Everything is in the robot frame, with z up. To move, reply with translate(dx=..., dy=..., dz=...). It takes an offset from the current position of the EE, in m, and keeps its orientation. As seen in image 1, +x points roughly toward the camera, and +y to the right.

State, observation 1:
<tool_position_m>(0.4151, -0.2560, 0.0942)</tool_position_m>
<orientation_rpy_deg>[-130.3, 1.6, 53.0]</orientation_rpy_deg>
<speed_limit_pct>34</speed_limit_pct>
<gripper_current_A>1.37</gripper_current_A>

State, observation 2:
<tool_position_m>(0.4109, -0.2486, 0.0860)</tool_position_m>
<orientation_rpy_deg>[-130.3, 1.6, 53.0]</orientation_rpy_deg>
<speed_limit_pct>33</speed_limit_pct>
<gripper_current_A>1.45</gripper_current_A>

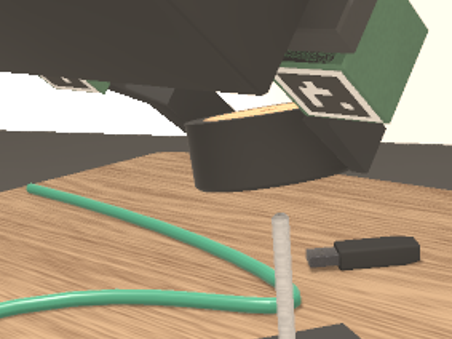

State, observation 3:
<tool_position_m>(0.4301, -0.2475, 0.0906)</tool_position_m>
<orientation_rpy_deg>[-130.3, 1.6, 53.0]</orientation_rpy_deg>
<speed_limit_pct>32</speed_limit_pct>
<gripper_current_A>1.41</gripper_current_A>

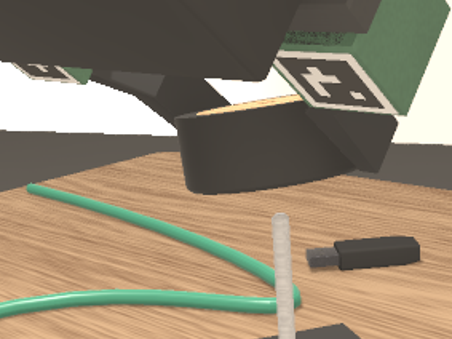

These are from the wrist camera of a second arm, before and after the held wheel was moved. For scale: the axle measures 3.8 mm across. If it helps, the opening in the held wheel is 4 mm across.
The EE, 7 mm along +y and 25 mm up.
translate(dx=0.0000, dy=0.0070, dz=0.0250)
